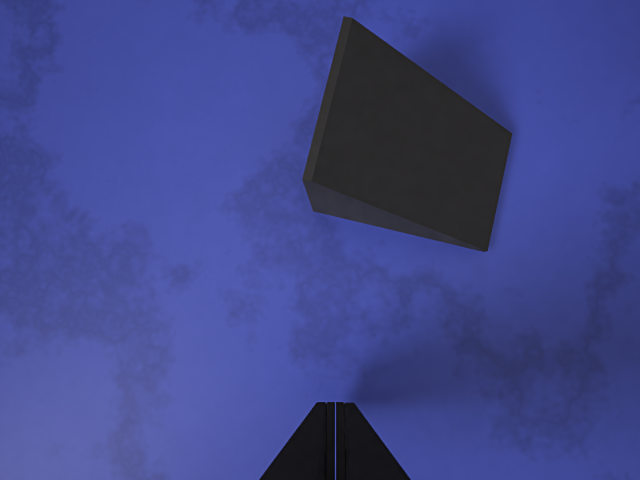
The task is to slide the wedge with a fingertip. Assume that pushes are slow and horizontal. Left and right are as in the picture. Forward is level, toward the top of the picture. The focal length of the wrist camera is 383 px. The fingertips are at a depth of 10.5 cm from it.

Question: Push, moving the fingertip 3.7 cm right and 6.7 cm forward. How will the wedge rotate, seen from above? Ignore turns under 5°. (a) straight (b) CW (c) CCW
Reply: c

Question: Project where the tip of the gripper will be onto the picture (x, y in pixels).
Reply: (463, 176)

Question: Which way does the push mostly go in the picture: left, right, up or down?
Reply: up
